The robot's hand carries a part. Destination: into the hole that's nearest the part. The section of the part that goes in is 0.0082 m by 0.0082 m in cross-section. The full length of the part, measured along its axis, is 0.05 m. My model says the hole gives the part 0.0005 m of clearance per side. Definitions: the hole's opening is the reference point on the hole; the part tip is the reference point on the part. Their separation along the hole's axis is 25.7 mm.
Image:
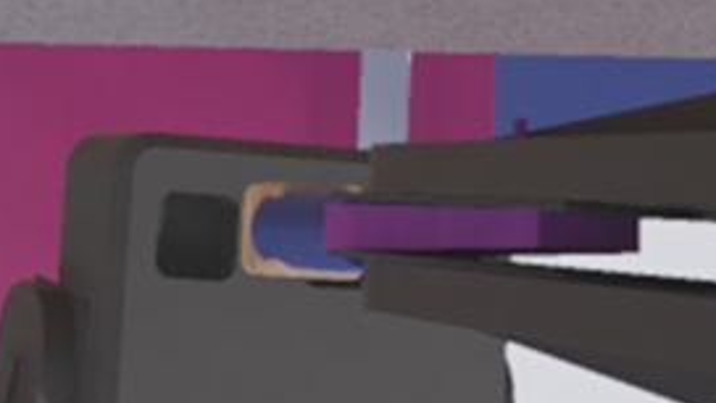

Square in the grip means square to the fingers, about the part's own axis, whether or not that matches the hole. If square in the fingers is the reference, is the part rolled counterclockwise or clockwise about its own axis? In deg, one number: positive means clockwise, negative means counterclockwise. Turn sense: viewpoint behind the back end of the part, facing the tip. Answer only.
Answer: 0
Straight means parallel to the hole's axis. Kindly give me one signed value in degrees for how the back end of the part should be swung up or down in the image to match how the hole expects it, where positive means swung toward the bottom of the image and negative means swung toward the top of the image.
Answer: +2°
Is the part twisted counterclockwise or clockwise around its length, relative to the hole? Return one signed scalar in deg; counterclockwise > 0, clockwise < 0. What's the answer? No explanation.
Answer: 0
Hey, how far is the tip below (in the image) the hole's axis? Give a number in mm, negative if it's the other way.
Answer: -1.3
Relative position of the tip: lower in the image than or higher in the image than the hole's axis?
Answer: Higher
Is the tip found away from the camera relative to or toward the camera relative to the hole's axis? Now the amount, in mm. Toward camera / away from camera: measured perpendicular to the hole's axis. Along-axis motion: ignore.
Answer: Toward, 3.0 mm
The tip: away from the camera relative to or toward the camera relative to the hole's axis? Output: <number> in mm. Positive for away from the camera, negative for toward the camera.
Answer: -3.0
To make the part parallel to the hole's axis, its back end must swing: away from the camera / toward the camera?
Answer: Away
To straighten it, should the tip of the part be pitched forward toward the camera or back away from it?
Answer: The tip should be pitched forward toward the camera.
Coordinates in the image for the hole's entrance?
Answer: (197, 236)
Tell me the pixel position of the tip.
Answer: (282, 230)
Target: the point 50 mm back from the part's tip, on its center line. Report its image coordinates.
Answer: (588, 231)
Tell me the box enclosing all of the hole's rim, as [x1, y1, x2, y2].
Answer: [154, 190, 240, 282]
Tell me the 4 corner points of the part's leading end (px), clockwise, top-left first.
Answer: (245, 185), (324, 191), (320, 275), (241, 270)
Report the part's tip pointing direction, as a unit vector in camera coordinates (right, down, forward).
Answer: [-0.22, 0.06, 0.97]
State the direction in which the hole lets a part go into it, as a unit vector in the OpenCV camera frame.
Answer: [-0.26, 0.02, 0.96]
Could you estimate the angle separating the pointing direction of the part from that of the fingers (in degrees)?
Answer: 3°
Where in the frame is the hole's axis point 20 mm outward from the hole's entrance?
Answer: (283, 245)
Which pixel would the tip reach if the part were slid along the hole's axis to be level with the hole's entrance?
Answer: (172, 221)
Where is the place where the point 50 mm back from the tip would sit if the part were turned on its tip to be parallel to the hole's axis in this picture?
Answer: (617, 259)
